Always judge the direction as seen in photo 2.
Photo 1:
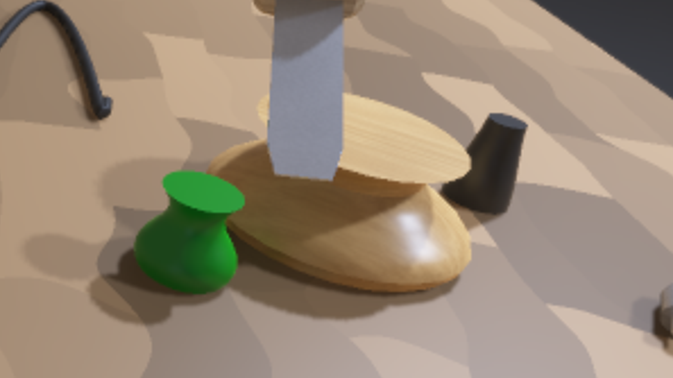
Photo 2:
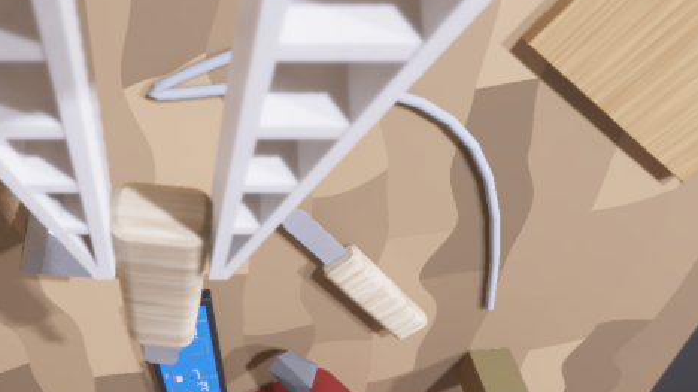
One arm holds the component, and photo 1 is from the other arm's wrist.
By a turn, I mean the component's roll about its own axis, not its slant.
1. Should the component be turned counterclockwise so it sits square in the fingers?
yes
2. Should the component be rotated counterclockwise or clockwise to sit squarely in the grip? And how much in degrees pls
6.1 degrees counterclockwise
